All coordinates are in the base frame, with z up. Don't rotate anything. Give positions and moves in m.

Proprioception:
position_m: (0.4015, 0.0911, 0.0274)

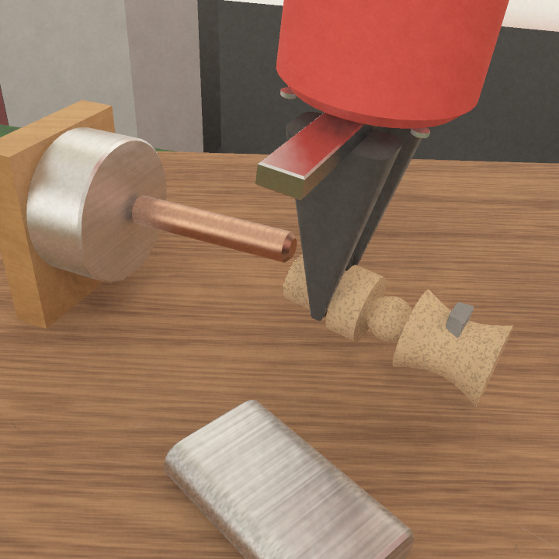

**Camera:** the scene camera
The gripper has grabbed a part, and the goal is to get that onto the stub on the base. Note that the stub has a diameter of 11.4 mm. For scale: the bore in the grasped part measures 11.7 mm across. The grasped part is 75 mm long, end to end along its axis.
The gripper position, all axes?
(0.4015, 0.0911, 0.0274)
